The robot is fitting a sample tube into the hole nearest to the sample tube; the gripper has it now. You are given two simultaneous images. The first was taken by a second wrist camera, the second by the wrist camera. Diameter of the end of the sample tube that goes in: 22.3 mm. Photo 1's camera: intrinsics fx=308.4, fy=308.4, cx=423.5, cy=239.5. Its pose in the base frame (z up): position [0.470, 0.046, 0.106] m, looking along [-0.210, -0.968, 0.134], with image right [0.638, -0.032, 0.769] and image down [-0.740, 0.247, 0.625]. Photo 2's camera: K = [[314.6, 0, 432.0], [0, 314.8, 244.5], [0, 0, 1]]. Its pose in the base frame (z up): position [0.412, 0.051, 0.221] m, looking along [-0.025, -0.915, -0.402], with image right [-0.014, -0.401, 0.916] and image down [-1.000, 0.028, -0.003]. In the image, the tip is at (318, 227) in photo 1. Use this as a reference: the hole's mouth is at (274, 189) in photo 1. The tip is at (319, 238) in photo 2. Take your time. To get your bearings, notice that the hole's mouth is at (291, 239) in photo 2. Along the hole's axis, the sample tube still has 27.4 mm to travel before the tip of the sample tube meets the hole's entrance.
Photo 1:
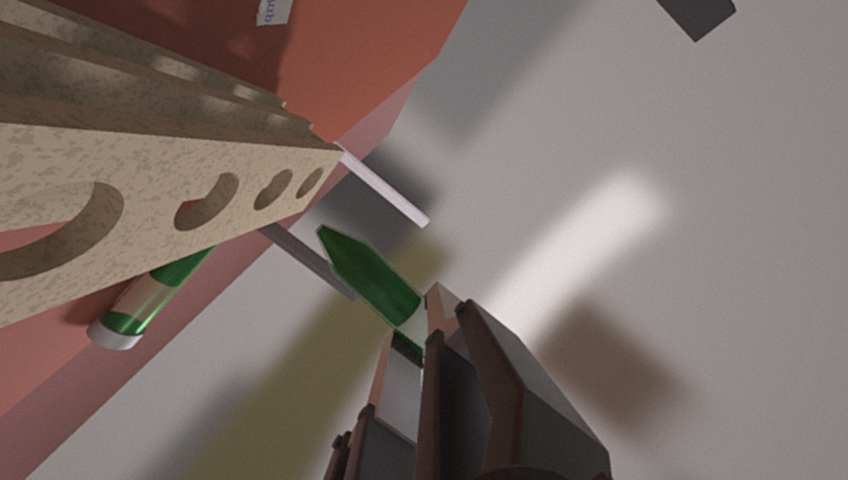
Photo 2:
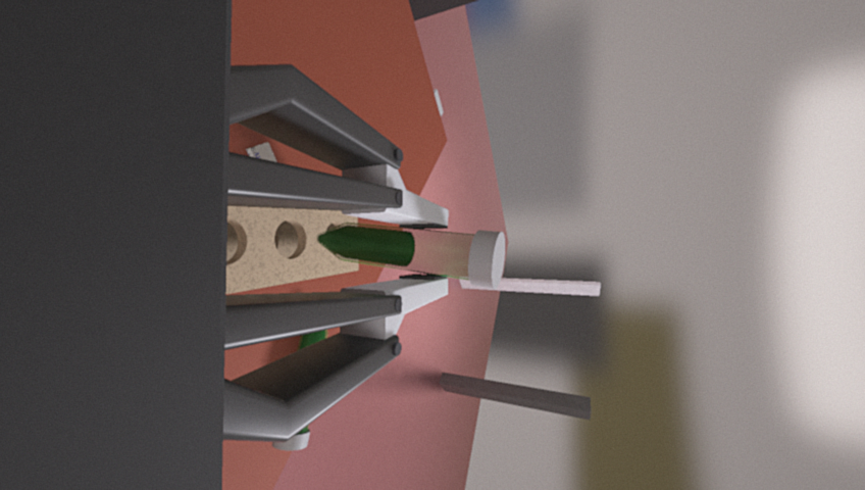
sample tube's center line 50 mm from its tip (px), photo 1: (394, 298)
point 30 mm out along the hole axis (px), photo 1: (325, 229)
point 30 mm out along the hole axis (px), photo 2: (327, 238)
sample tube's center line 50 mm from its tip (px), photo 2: (391, 247)
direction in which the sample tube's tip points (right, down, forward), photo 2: [-0.91, -0.10, 0.39]
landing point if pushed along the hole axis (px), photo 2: (286, 238)
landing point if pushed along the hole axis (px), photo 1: (270, 189)

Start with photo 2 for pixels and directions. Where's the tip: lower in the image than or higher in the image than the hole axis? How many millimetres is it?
higher, 0.4 mm

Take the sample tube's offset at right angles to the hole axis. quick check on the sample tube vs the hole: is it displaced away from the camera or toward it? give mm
toward the camera, 4.1 mm

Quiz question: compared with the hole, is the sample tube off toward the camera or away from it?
Toward it

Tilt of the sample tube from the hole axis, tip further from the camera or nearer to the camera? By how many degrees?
0 deg
